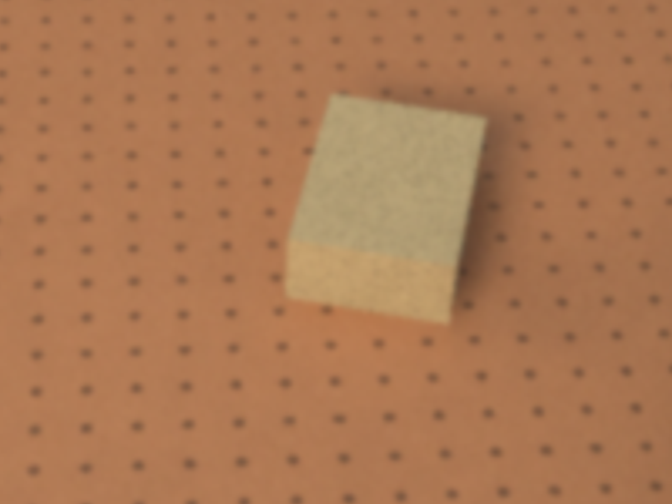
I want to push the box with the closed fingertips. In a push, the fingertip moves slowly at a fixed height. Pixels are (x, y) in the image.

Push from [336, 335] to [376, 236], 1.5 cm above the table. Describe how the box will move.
It slides along with almost no turn.
